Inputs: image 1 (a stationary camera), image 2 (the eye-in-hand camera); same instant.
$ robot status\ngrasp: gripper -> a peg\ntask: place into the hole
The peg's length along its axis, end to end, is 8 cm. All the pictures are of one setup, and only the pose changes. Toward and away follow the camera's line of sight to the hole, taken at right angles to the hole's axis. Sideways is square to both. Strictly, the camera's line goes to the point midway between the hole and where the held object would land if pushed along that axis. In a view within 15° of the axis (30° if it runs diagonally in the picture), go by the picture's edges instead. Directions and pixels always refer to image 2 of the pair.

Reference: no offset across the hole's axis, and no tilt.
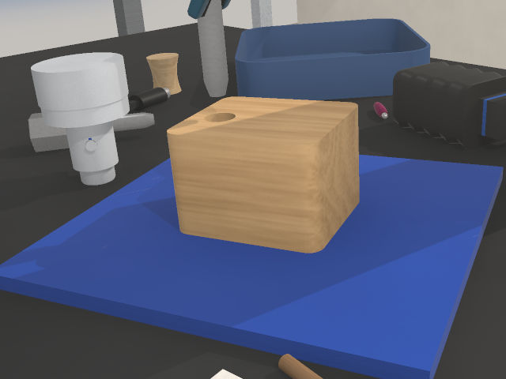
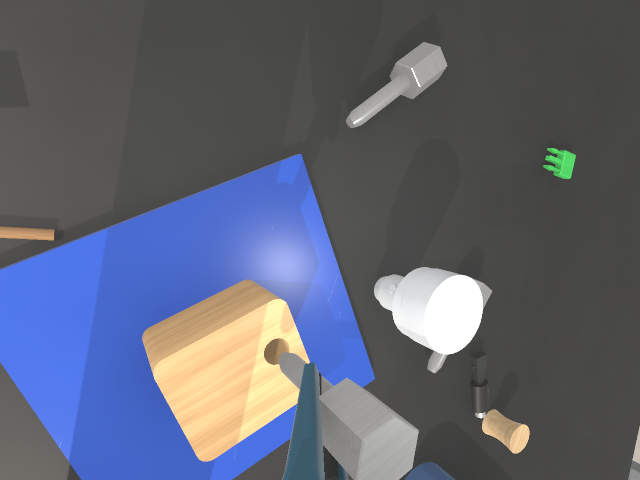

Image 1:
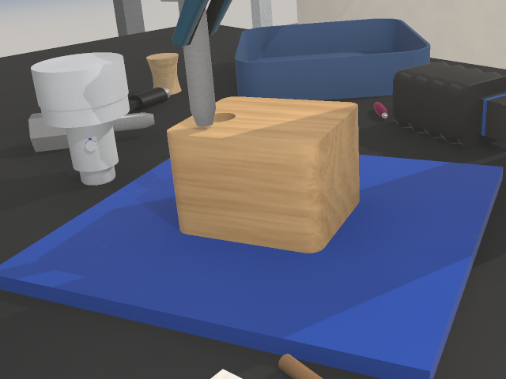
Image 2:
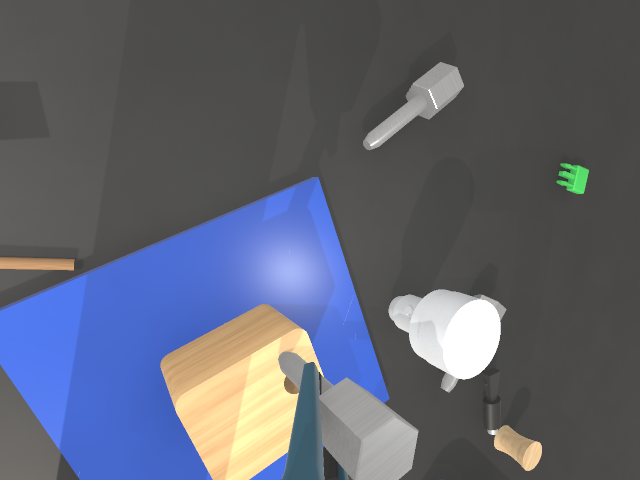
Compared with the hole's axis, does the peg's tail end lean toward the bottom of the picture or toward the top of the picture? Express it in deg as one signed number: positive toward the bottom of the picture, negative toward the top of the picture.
0
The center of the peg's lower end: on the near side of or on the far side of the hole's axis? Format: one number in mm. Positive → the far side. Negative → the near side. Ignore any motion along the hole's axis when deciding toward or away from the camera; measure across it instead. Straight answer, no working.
-15.5
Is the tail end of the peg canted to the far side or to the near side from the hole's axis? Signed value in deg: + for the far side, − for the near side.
0
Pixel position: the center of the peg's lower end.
(284, 358)
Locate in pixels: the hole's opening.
(296, 380)

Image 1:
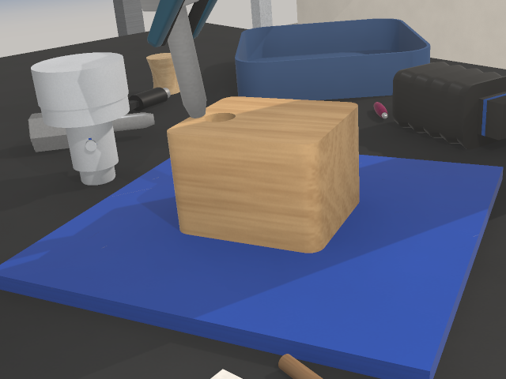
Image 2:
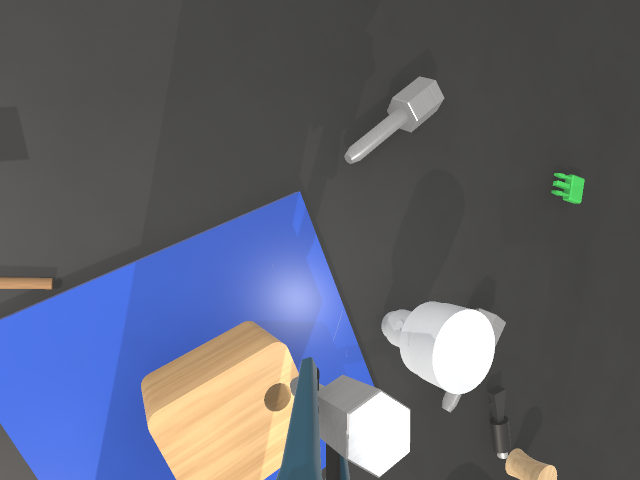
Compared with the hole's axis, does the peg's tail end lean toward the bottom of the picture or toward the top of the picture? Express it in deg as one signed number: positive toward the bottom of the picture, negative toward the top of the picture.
-4
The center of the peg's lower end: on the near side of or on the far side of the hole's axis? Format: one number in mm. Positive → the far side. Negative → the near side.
2.6
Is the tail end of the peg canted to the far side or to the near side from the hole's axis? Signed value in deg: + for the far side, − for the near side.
-11
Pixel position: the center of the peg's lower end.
(296, 384)
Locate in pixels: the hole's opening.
(277, 397)

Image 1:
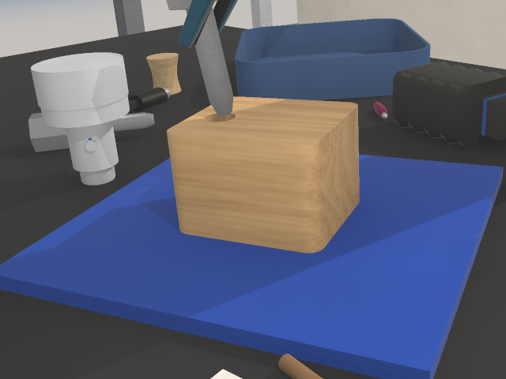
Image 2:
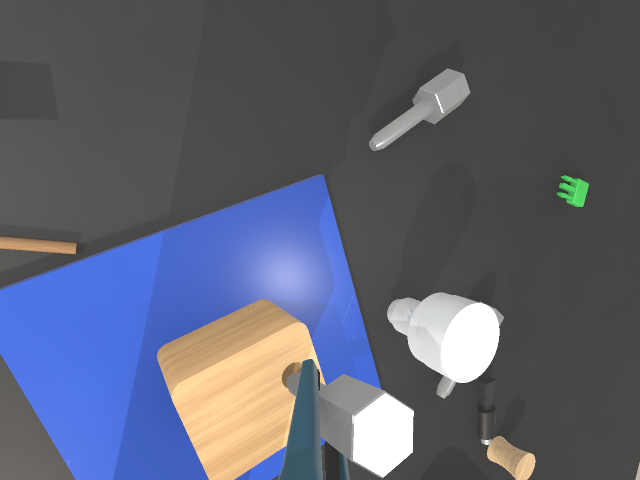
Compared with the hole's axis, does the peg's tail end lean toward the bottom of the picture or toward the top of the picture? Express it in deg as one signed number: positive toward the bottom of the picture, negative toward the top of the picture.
-6
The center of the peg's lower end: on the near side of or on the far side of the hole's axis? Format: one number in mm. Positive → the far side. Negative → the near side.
0.0
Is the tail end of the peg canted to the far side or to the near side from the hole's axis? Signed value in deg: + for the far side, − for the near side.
-13
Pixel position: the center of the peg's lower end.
(293, 381)
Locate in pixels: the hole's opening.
(294, 375)
